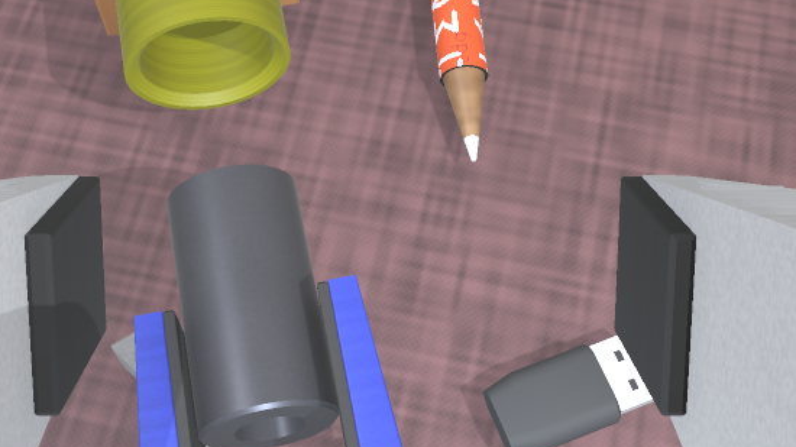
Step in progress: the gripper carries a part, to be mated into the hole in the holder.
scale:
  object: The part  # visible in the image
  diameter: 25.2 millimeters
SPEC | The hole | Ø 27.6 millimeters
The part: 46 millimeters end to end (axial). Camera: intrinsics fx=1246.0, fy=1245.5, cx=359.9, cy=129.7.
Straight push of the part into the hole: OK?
Yes. It's lined up and straight, so slide it straight in.

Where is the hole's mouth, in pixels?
(208, 65)

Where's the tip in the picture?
(231, 196)

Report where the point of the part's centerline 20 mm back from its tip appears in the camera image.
(247, 291)

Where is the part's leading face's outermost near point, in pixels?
(227, 166)

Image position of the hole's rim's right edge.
(274, 55)

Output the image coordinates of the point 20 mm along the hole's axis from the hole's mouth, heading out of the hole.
(221, 150)

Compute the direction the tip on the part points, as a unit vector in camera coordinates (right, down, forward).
[-0.20, -0.86, 0.48]

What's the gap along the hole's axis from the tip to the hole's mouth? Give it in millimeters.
30.5 mm

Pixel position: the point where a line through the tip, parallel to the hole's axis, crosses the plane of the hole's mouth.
(211, 65)

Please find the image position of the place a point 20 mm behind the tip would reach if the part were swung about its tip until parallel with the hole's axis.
(246, 291)

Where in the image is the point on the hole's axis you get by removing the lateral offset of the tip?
(228, 196)
